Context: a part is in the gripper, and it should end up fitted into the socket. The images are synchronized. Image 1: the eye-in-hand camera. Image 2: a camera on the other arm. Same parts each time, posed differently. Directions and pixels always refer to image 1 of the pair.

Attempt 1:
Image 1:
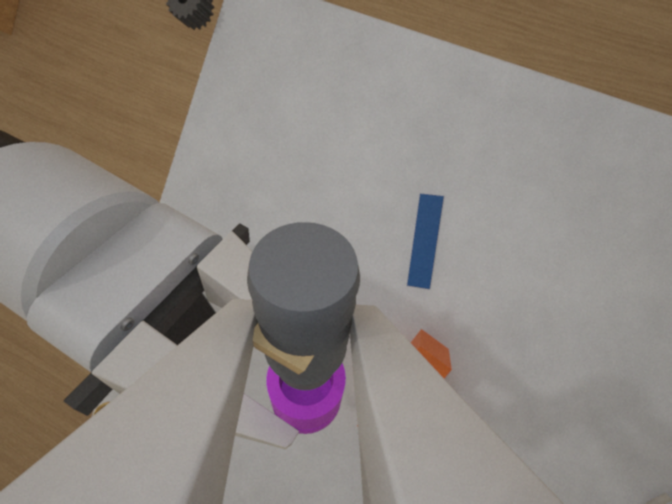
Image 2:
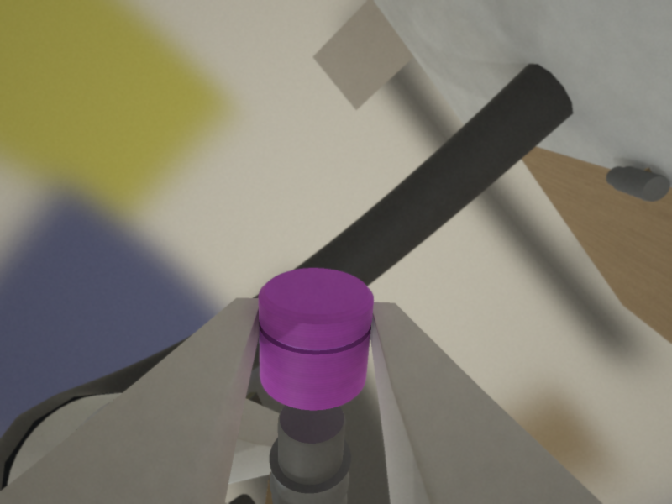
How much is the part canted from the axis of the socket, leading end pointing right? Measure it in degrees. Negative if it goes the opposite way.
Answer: 0
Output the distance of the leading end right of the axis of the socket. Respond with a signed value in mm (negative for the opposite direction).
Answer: 0.0
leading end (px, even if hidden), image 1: (306, 360)

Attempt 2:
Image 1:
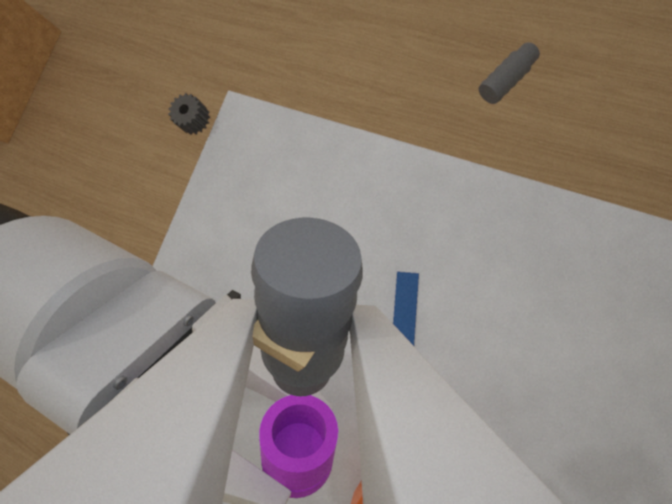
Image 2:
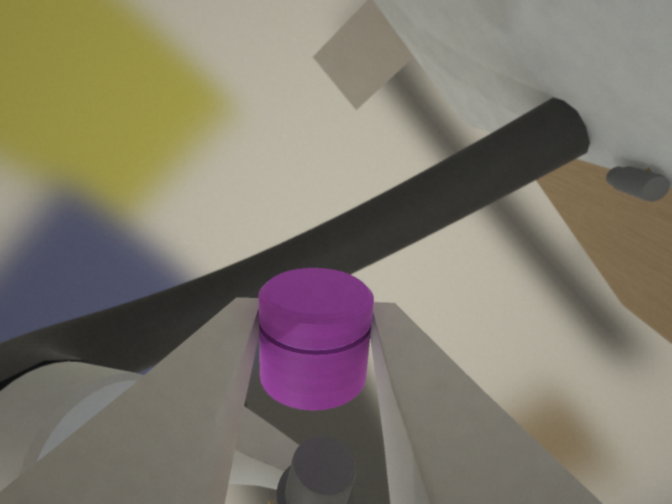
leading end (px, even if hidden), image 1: (301, 367)

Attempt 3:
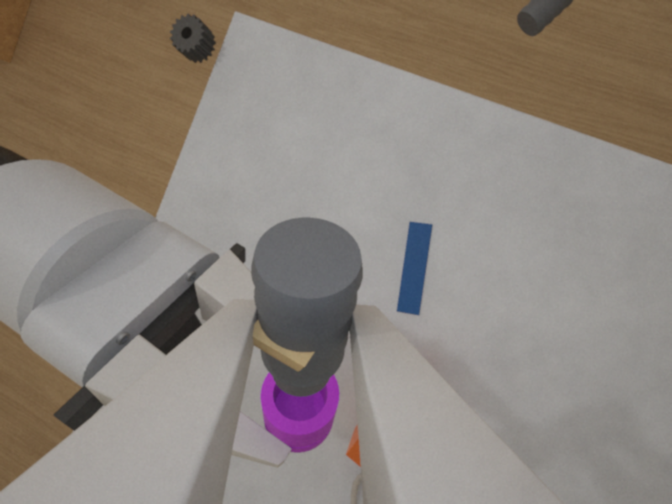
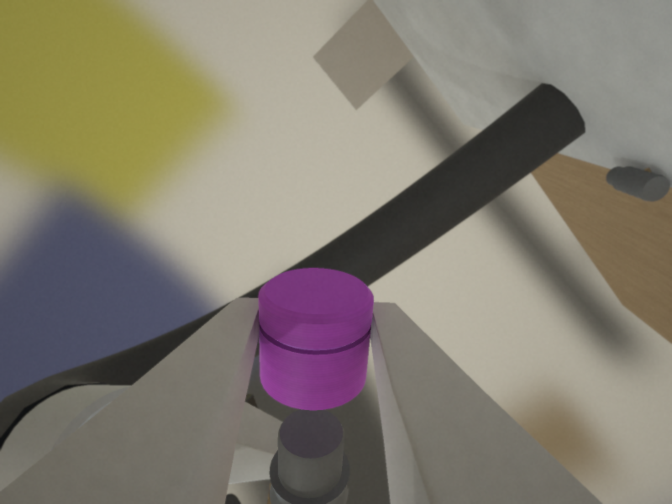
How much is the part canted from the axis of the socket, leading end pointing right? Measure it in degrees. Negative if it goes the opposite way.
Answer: 0
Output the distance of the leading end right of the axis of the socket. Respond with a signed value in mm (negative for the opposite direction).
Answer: 0.0
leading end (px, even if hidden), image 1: (301, 367)
